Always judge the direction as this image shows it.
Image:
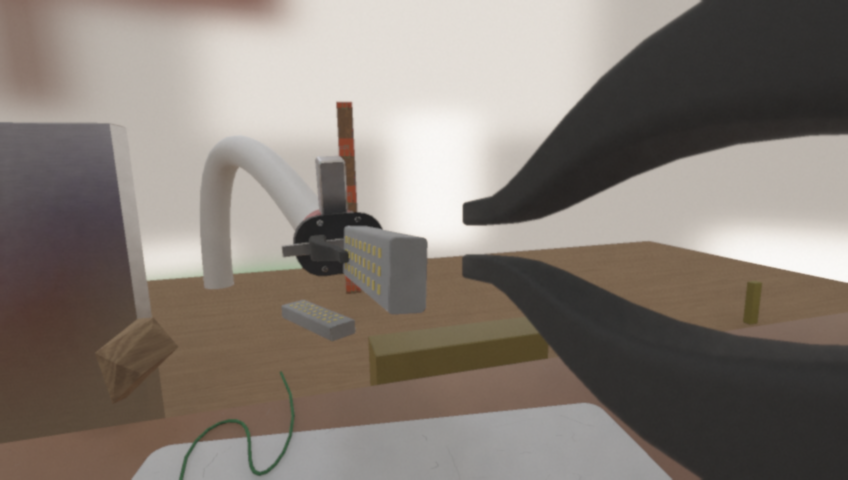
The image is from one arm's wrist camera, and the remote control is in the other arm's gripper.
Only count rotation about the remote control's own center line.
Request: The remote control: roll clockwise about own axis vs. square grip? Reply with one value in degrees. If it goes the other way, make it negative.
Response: 7
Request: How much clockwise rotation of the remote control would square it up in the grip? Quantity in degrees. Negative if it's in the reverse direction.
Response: -7
